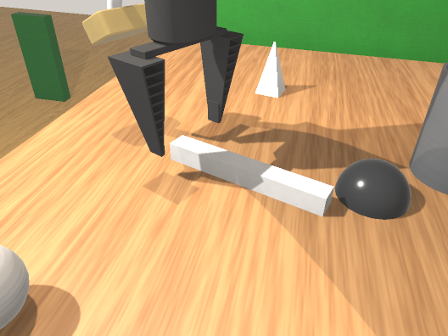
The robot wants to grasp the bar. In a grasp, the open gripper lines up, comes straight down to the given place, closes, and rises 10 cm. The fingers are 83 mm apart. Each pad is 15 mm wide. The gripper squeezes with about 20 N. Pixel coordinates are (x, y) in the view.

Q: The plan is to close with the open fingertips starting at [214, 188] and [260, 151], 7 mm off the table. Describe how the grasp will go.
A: It's held firmly, and lifts cleanly.
